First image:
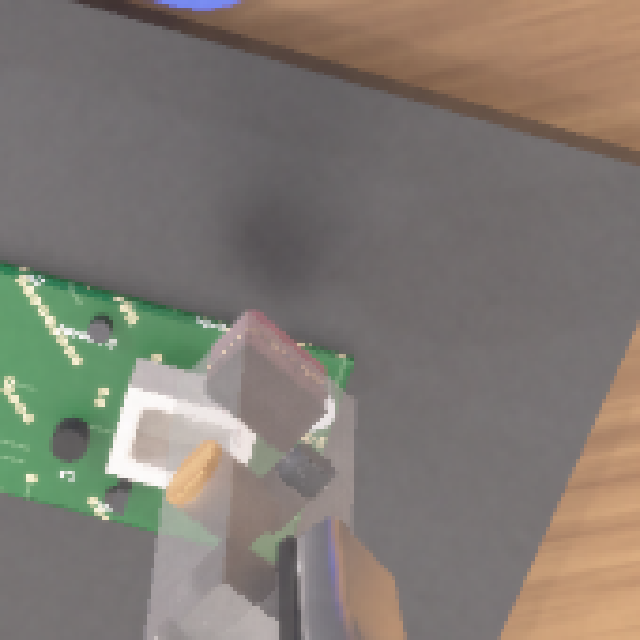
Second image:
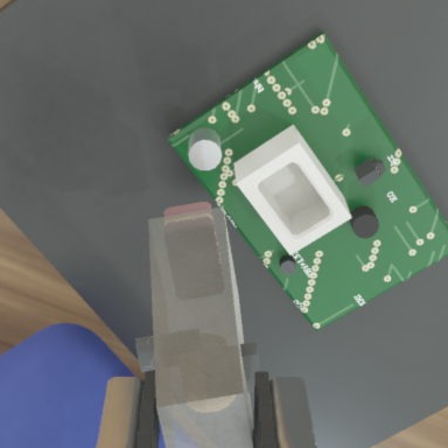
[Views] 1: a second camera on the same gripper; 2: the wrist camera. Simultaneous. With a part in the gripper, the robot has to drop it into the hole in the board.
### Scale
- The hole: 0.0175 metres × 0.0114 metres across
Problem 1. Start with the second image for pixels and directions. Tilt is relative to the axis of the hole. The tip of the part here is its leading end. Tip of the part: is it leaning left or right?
Left.
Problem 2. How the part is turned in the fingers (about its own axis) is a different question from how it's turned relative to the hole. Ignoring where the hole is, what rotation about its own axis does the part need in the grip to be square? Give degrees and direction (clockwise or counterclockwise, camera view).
9° clockwise
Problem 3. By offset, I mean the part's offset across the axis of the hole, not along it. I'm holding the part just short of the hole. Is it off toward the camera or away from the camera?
It's off away from the camera.
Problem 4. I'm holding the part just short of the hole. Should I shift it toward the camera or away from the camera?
I should shift it toward the camera.
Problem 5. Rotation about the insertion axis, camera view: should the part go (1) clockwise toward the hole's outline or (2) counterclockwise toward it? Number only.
2
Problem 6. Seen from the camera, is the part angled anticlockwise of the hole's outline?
No
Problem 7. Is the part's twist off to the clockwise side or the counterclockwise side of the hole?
clockwise
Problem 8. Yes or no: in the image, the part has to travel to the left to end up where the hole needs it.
No
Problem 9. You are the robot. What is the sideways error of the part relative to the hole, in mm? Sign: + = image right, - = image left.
-25.3 mm
